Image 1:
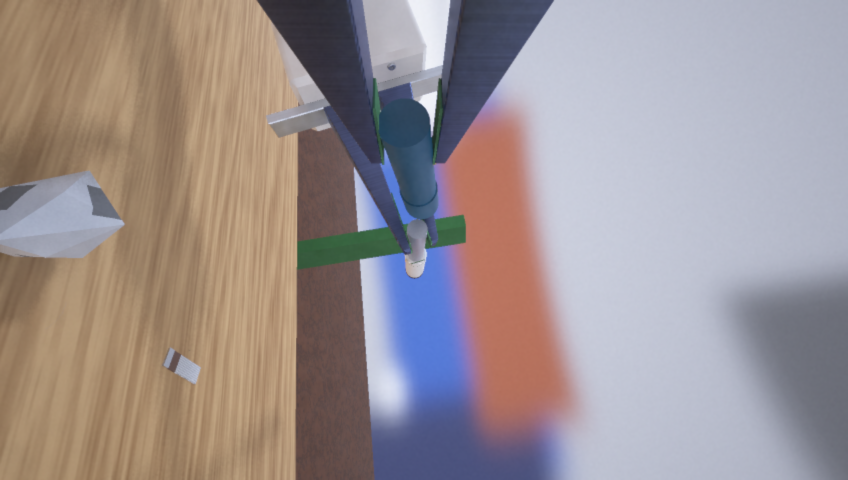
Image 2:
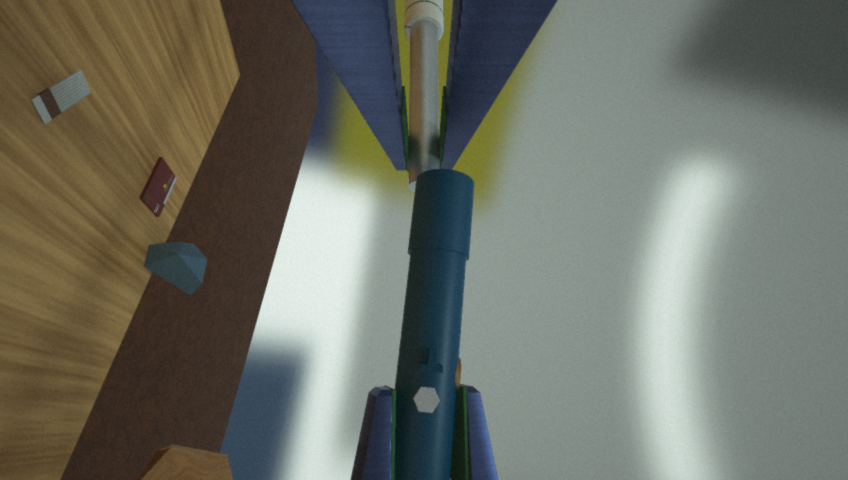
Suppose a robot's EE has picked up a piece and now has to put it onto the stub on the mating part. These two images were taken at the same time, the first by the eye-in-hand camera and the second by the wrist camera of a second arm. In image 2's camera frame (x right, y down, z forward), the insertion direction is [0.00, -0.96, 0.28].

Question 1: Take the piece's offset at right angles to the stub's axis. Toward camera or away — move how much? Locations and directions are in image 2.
11 mm away from the camera.
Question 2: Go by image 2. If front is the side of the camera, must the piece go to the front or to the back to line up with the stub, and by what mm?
To the back, 11 mm.
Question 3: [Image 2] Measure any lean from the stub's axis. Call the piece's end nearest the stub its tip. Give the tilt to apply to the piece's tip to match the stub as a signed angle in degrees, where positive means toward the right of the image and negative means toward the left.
-6°
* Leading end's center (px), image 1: [421, 202]
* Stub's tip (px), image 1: [417, 228]
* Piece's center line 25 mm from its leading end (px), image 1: [418, 187]
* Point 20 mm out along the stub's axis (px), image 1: [418, 217]
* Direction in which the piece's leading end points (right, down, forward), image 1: [0.06, 0.19, 0.98]
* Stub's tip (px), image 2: [424, 187]
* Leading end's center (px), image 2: [445, 181]
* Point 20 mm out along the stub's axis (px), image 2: [424, 244]
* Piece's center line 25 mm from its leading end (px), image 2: [437, 261]
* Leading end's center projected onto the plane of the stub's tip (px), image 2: [445, 171]
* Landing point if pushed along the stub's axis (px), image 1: [421, 205]
